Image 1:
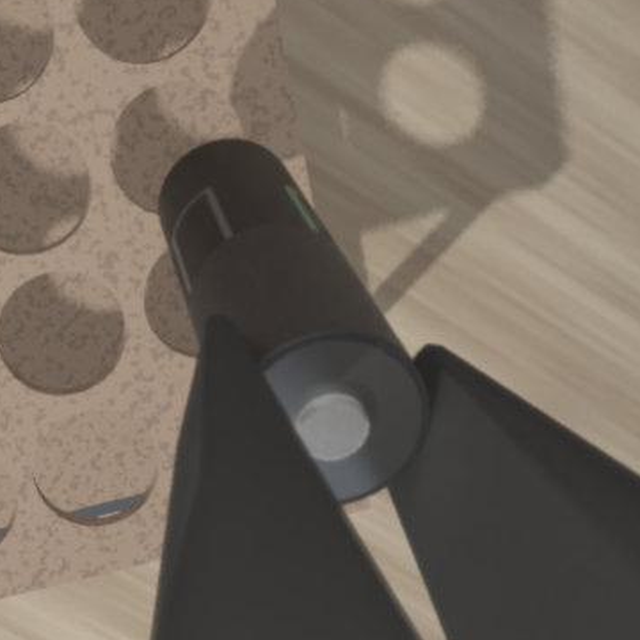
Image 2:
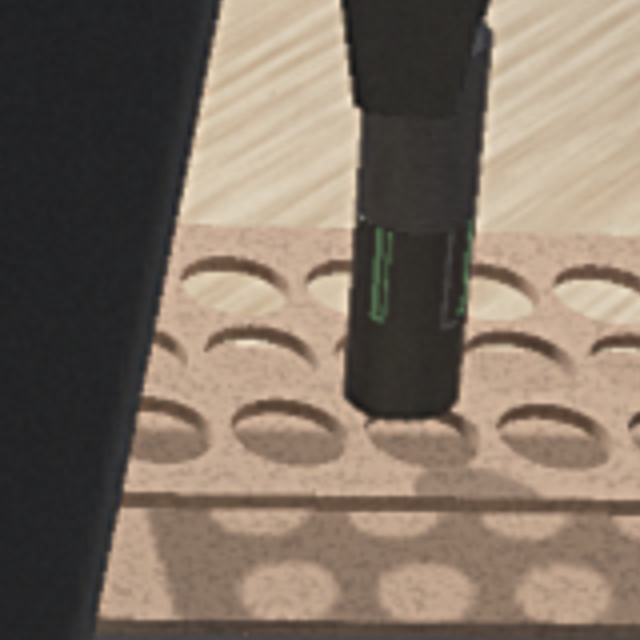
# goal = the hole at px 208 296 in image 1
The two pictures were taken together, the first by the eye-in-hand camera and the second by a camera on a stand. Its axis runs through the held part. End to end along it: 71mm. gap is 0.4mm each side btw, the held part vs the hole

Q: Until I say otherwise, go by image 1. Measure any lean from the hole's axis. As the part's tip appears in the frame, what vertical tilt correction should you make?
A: Tip tilted down
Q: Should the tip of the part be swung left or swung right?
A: It should be swung left.
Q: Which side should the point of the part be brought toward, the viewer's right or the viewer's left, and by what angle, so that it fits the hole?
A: The viewer's left, 2°
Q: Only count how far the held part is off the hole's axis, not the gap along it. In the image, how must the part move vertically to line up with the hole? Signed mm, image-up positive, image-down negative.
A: -18.0 mm
